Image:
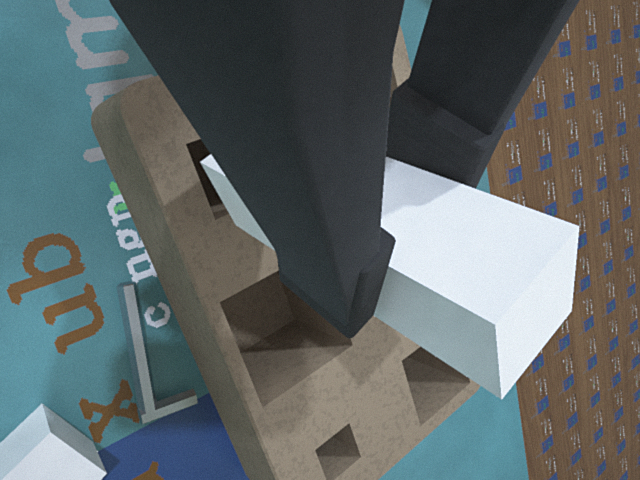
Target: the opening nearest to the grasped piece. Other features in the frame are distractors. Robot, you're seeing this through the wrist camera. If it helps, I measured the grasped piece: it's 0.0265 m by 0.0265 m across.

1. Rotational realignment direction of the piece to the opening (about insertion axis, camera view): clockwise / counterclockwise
clockwise
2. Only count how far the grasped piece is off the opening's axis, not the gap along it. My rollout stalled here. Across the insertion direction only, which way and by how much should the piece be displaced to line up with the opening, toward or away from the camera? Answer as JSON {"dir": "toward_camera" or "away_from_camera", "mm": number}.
{"dir": "away_from_camera", "mm": 1}
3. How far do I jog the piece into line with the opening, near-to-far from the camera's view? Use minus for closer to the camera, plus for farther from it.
+1 mm
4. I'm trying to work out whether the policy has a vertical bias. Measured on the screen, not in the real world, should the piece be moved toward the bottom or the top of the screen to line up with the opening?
Top
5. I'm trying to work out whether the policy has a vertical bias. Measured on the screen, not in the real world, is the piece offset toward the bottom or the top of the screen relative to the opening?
Bottom
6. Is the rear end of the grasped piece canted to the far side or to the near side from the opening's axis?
Far side
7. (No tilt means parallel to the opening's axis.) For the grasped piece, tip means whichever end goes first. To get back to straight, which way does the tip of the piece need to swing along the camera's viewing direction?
Away from the camera
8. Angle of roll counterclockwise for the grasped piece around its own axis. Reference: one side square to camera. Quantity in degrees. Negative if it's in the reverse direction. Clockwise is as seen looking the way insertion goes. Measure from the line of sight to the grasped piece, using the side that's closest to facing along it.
-31
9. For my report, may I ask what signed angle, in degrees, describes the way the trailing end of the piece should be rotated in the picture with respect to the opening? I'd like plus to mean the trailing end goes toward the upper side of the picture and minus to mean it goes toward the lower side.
+18°
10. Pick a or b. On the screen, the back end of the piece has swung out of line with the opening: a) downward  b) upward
a
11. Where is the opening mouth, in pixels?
[235, 169]
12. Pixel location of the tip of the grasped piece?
[250, 170]
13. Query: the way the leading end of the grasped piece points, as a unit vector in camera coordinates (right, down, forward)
[-0.65, -0.38, 0.66]
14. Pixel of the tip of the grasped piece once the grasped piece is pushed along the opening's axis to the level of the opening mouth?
[233, 171]
